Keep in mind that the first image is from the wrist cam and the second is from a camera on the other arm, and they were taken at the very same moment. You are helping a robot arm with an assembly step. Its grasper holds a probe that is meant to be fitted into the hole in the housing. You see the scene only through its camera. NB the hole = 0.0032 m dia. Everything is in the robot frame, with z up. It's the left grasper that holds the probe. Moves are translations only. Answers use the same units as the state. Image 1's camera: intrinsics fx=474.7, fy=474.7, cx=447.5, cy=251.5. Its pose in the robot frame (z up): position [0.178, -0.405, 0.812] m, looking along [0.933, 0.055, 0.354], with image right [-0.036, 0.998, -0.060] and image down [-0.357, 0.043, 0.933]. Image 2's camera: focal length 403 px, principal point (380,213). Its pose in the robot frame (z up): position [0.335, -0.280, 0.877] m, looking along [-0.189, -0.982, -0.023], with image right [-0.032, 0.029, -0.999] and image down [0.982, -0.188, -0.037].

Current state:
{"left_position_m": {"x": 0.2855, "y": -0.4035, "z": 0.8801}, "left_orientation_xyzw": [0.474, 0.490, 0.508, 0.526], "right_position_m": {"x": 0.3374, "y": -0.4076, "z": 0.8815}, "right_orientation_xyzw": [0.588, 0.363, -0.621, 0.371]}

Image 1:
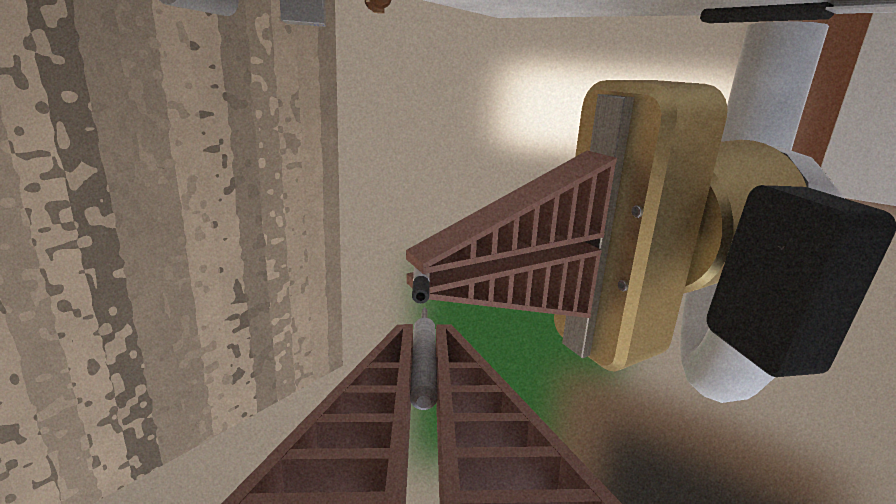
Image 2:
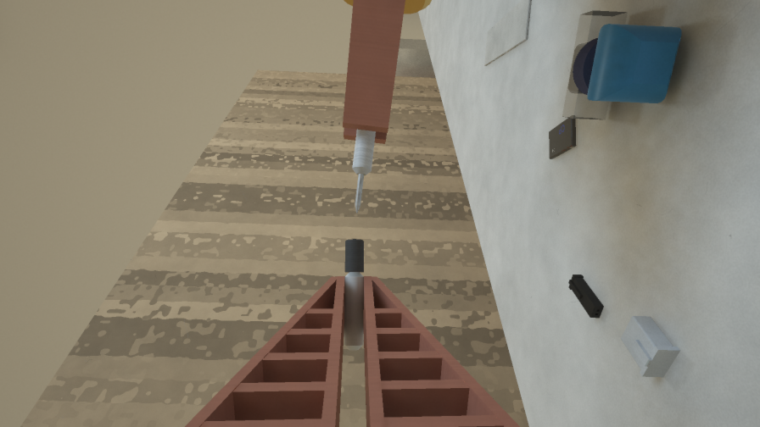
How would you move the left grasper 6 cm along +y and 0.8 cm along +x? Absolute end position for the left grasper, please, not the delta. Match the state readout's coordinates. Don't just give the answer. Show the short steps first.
Now at {"x": 0.2855, "y": -0.4035, "z": 0.8801}
Move by {"x": 0.0080, "y": 0.0600, "z": 0.0000}
x: 0.2855 + 0.0080 = 0.2935
y: -0.4035 + 0.0600 = -0.3435
z: 0.8801 + 0.0000 = 0.8801
So: {"x": 0.2935, "y": -0.3435, "z": 0.8801}
